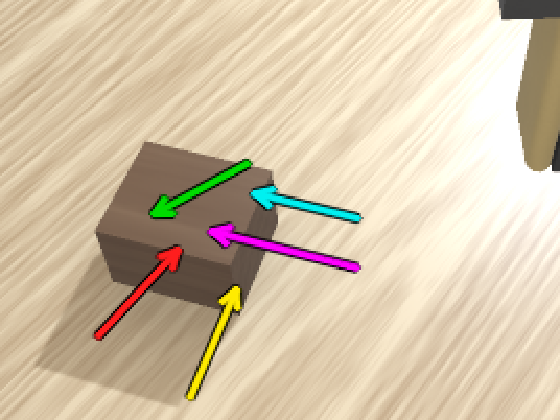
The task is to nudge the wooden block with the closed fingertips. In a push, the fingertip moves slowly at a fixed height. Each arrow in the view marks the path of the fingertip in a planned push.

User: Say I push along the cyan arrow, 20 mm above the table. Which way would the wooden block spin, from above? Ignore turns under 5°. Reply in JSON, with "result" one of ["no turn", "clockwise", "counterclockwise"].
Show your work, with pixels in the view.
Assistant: The push goes from [357, 218] to [254, 193].
In the view, it goes mostly left.
The center of mass is at [191, 226]. Projected to the push's height, it's at [190, 221].
The push's line passes above the center of mass.
Pushing left, above the center of mass, turns it counterclockwise.
Answer: {"result": "counterclockwise"}
